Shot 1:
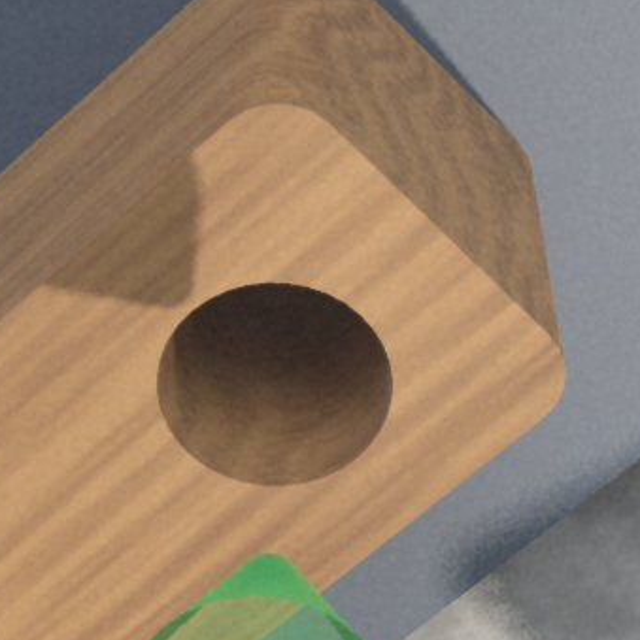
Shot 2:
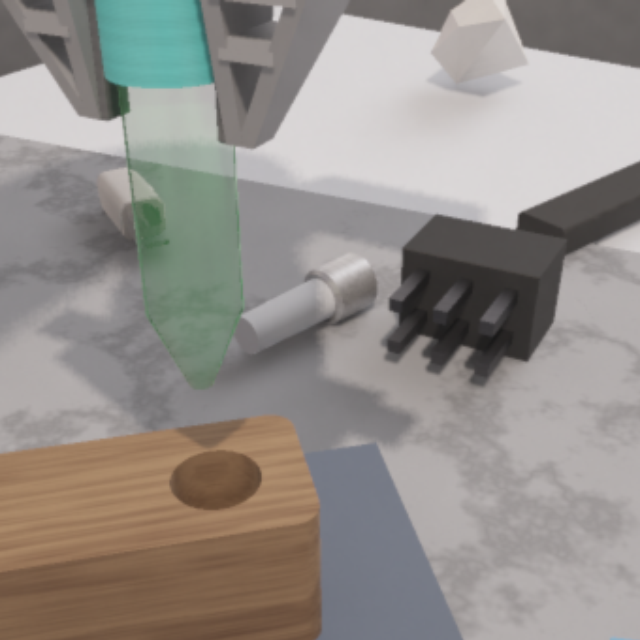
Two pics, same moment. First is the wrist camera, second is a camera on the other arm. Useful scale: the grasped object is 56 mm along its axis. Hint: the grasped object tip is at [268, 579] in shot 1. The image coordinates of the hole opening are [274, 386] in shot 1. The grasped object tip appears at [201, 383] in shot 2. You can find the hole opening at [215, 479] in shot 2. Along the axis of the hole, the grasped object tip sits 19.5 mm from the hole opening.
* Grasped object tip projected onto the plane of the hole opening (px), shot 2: [212, 482]
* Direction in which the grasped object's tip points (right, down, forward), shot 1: [0.01, -0.37, 0.93]
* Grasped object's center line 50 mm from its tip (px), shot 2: [169, 22]
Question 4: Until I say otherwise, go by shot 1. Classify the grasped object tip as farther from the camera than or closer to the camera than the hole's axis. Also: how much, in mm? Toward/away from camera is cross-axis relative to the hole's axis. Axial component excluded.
Farther, 1.0 mm
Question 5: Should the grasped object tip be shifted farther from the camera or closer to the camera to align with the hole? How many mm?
Closer, 1.0 mm
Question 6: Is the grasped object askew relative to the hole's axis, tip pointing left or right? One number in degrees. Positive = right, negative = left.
1
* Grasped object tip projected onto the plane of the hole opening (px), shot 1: [276, 400]
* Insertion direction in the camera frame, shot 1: [-0.01, -0.42, 0.91]
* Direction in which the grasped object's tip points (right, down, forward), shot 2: [0.02, 0.81, 0.58]
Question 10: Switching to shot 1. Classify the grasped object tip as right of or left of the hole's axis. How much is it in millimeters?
Right, 0.1 mm
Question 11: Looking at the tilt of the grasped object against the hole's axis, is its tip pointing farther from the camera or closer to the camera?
Farther
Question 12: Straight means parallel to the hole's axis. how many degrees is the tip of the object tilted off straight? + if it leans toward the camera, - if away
-3°
